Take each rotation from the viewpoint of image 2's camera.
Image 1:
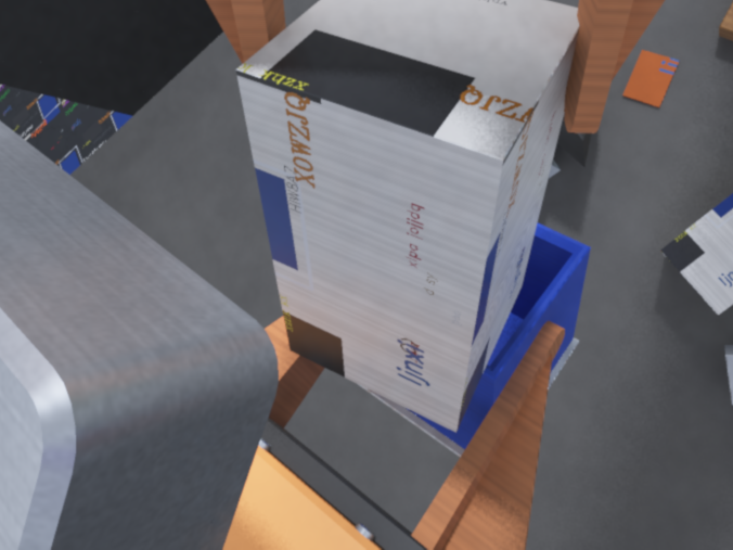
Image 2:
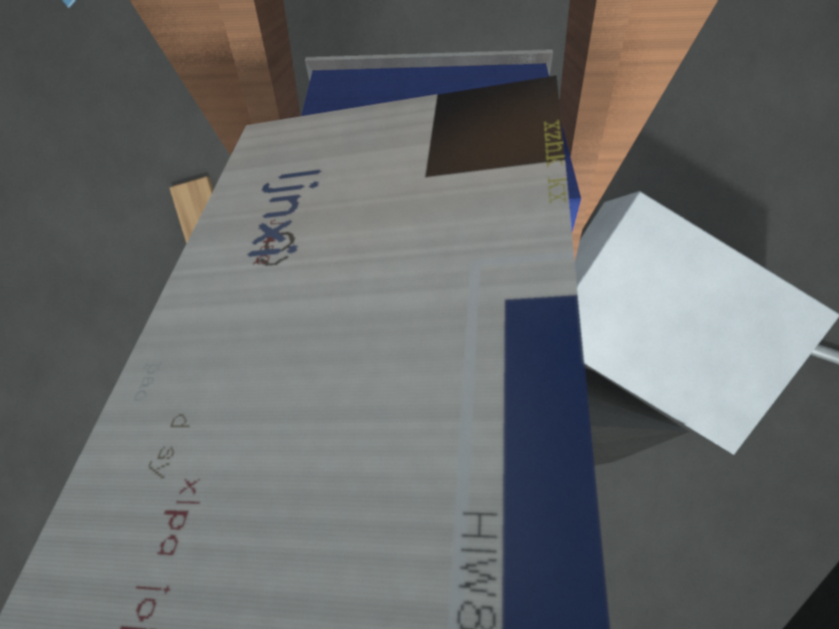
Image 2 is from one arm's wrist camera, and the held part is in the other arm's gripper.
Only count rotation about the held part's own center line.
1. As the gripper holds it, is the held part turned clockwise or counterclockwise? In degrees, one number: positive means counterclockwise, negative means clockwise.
-23.6
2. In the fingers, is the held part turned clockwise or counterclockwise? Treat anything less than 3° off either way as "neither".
clockwise
